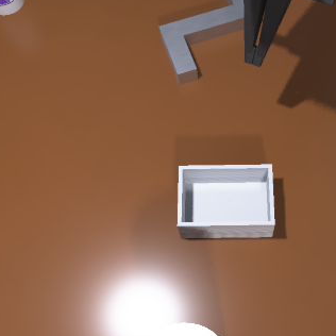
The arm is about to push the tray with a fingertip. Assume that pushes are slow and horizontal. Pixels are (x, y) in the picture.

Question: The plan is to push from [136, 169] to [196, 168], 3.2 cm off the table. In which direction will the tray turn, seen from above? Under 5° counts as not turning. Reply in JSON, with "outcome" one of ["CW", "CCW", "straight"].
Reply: {"outcome": "CW"}
